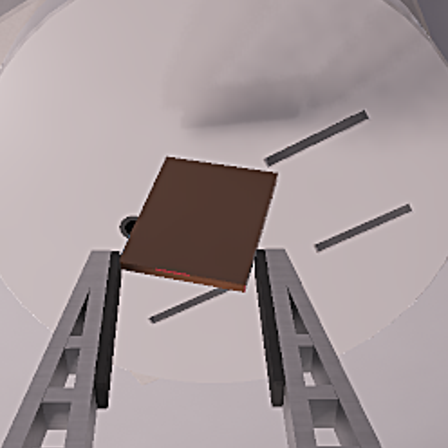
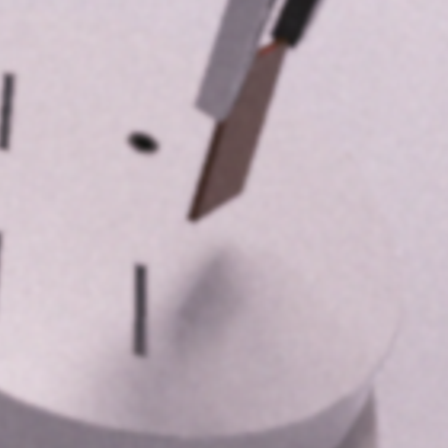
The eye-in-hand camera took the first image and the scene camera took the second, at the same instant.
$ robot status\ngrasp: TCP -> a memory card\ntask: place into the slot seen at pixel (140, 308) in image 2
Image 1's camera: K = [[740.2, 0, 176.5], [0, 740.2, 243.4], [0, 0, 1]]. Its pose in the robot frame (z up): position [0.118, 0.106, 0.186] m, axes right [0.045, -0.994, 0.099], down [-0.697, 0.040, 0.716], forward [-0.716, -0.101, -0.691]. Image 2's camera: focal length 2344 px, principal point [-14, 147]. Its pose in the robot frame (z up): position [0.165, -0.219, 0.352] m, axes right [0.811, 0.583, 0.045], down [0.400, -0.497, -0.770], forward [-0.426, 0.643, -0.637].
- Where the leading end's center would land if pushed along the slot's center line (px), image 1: [218, 140]

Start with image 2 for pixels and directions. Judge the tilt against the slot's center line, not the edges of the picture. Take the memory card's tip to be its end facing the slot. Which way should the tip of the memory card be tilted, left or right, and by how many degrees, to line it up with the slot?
Left, 5 degrees

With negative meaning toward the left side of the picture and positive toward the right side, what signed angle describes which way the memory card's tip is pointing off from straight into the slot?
+5°
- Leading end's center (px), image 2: [214, 206]

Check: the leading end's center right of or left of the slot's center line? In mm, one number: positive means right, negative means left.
5

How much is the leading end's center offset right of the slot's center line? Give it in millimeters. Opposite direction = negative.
5
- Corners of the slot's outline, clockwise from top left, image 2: [135, 262], [147, 265], [146, 357], [133, 354]
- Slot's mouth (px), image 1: [315, 139]

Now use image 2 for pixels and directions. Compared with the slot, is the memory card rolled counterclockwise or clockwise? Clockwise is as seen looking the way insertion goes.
Clockwise
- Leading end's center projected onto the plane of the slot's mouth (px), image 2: [195, 252]
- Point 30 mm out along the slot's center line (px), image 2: [190, 189]

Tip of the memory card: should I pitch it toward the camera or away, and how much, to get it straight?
Away, 18°

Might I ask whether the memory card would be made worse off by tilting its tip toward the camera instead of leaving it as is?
Yes
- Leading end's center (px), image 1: [221, 167]

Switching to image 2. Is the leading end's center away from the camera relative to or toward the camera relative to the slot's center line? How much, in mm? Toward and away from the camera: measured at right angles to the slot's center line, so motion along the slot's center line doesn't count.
Away, 21 mm

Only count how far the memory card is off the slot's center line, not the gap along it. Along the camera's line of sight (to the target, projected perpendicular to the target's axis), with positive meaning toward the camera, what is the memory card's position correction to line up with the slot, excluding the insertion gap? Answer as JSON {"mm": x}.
{"mm": 21}
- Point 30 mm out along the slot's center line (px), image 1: [339, 213]
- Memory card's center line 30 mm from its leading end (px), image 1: [183, 269]
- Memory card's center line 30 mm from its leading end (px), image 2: [260, 58]
